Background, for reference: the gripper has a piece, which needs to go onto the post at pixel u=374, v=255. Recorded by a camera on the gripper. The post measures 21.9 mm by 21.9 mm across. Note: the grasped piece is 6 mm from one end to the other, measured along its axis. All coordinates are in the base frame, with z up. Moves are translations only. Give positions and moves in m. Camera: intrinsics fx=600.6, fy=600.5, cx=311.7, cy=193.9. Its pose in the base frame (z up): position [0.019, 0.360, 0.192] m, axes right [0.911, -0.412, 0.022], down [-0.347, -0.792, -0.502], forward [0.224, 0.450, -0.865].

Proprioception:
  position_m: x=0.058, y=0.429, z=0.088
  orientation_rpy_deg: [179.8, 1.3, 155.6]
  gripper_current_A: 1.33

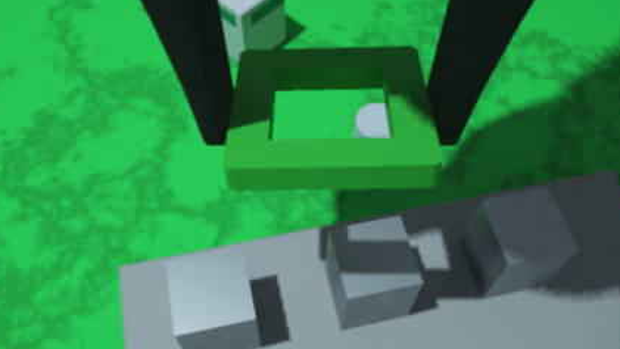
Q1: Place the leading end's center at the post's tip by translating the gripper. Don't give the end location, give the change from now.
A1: x=0.010, y=-0.014, z=-0.051
